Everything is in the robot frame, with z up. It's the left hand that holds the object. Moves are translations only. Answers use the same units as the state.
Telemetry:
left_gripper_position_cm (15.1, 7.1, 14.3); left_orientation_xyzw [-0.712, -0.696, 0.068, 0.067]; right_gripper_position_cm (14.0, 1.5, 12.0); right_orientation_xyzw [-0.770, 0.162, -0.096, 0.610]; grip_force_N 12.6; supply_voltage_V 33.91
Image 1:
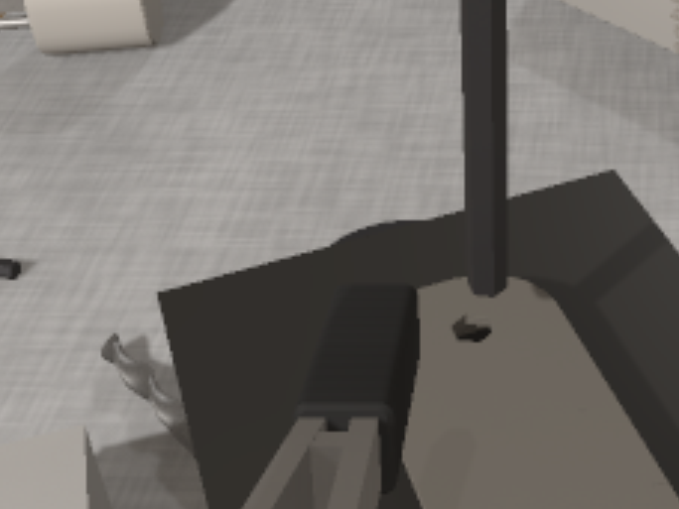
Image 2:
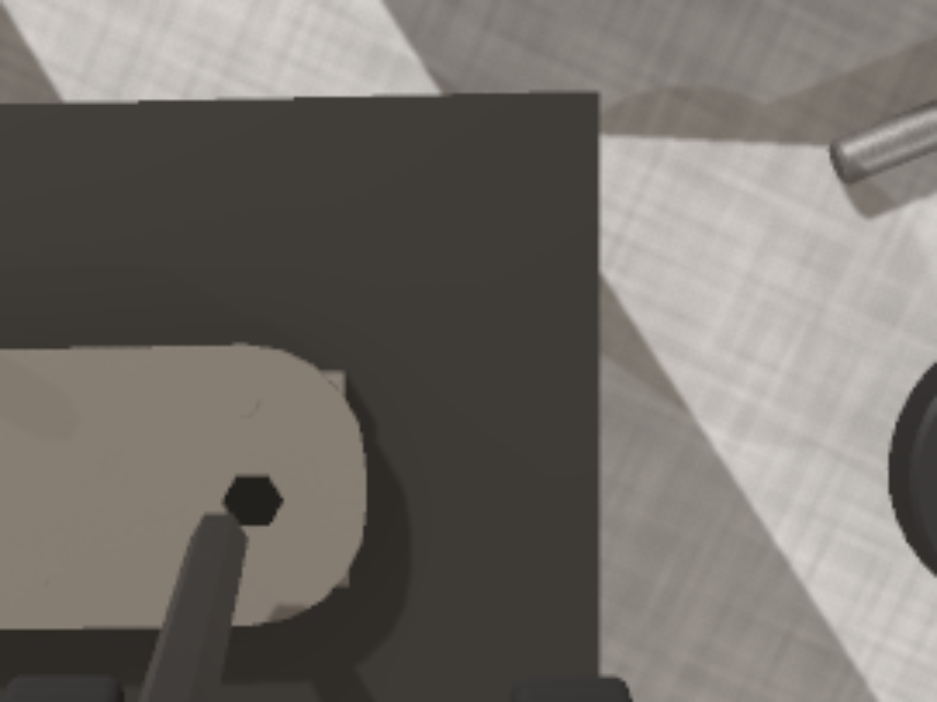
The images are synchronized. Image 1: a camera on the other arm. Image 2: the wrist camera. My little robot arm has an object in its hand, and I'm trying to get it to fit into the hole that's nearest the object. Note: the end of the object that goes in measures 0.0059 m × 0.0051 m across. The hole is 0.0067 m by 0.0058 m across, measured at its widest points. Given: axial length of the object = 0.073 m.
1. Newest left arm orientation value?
[-0.712, -0.696, 0.068, 0.067]
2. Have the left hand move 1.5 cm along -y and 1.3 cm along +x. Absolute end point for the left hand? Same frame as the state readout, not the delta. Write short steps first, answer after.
Now at (15.1, 7.1, 14.3)
Move by (1.3, -1.5, 0.0)
x: 15.1 + 1.3 = 16.4
y: 7.1 - 1.5 = 5.6
z: 14.3 + 0.0 = 14.3
Answer: (16.4, 5.6, 14.3)
